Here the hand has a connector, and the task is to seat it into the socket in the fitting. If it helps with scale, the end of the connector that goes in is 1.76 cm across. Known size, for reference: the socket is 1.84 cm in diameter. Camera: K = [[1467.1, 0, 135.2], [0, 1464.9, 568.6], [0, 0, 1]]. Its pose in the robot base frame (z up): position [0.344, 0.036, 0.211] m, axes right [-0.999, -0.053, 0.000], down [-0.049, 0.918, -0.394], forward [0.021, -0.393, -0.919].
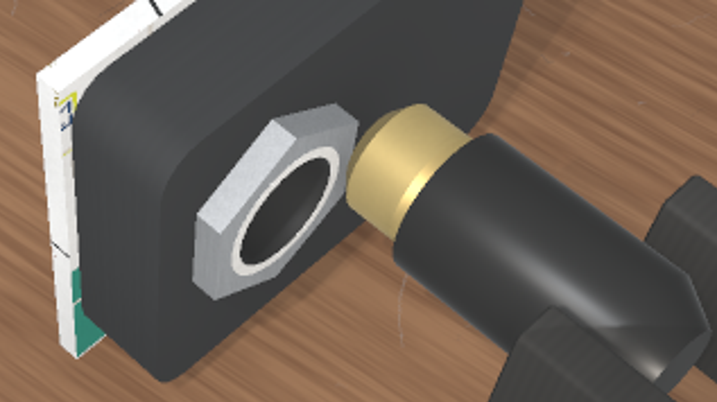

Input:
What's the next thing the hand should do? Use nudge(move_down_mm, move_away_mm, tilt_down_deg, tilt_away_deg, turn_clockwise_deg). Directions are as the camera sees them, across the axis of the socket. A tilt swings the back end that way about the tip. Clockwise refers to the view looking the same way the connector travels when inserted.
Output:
nudge(14.8, -11.4, 1, 4, 0)
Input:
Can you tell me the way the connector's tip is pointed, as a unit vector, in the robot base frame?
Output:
[0.71, -0.71, -0.06]
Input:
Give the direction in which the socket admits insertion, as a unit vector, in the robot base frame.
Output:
[0.73, -0.68, 0.00]
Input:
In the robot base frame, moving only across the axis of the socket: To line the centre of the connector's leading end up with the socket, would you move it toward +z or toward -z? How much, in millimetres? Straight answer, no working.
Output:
+z, 1.3 mm
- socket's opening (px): (285, 212)
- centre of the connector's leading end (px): (376, 147)
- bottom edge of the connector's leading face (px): (349, 182)
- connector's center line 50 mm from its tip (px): (646, 354)
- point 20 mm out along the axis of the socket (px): (390, 298)
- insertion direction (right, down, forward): [-0.69, -0.66, 0.28]
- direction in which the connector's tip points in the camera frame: [-0.67, -0.66, 0.35]
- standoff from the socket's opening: 0.6 mm
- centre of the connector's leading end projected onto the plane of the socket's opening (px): (373, 145)
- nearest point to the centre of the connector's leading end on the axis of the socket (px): (288, 215)
